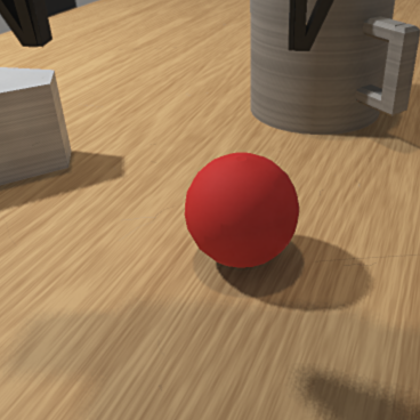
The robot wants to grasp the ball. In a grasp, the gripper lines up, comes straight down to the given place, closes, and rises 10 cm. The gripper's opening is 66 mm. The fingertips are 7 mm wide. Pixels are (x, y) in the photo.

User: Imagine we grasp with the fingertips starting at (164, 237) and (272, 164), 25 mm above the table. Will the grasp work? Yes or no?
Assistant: Yes
